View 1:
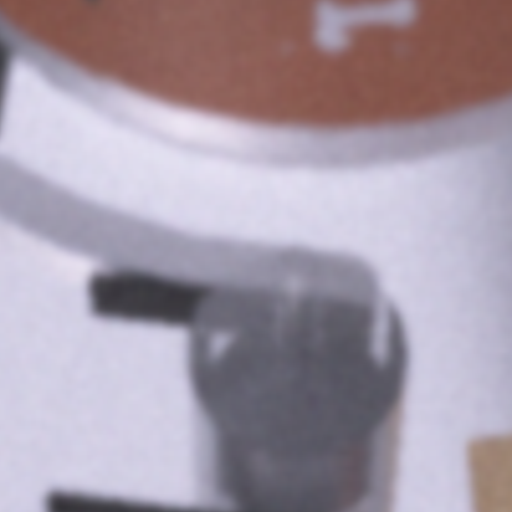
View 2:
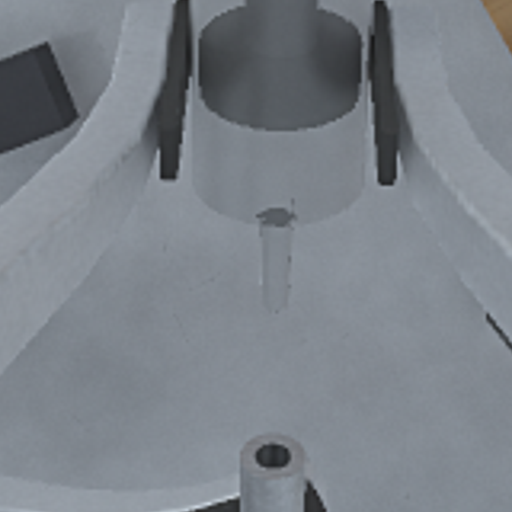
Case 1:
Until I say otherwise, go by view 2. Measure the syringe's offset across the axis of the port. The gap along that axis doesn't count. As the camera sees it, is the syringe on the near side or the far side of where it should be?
the near side
